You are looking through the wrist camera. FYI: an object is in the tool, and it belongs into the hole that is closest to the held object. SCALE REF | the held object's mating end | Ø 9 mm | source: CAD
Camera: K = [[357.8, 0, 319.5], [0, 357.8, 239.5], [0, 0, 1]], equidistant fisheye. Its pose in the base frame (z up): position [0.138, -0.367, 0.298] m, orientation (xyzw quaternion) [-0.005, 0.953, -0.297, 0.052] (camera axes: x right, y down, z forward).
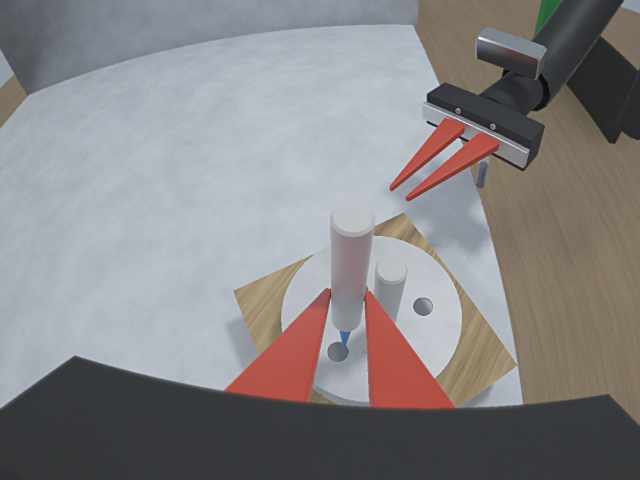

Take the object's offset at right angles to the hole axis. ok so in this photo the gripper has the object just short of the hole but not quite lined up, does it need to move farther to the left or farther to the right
farther to the left

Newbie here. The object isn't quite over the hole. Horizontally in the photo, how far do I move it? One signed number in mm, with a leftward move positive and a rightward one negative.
+4 mm

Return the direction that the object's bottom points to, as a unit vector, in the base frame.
[0.06, 0.06, -1.00]

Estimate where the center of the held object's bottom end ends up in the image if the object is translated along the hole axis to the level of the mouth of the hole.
(344, 350)

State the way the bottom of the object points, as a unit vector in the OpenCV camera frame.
[0.03, 0.61, 0.79]

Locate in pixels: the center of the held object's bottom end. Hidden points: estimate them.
(344, 345)

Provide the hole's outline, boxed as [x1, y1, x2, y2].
[327, 341, 348, 361]

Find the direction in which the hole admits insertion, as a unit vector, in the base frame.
[0.00, 0.00, -1.00]

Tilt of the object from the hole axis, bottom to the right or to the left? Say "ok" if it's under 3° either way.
Left

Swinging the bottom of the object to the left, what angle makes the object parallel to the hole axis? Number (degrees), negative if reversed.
-4

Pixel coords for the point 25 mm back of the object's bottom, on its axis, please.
(345, 328)

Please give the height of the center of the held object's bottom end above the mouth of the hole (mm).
11 mm

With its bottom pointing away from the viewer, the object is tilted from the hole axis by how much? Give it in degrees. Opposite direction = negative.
-3

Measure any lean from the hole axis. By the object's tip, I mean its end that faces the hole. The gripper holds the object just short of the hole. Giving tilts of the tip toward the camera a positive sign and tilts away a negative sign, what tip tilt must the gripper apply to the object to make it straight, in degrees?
-3°

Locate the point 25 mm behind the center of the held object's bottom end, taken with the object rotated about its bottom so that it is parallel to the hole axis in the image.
(342, 330)

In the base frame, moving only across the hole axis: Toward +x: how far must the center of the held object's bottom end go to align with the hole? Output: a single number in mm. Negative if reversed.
4

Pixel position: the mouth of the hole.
(338, 351)

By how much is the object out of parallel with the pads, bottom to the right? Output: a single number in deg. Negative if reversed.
0
